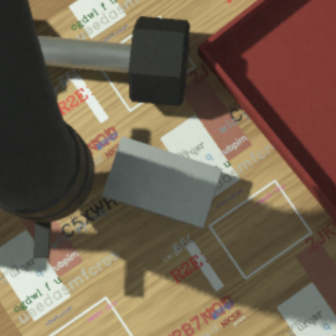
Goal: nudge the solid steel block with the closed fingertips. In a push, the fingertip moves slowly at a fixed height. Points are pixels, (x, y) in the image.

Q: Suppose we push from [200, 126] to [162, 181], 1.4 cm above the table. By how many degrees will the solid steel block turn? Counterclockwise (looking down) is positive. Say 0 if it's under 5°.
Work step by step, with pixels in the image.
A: In the image, it goes mostly down.
The center of mass is at [162, 183].
The push's line passes through the center of mass.
Pushing down, through the center of mass, slides it with almost no turn.
Answer: 0
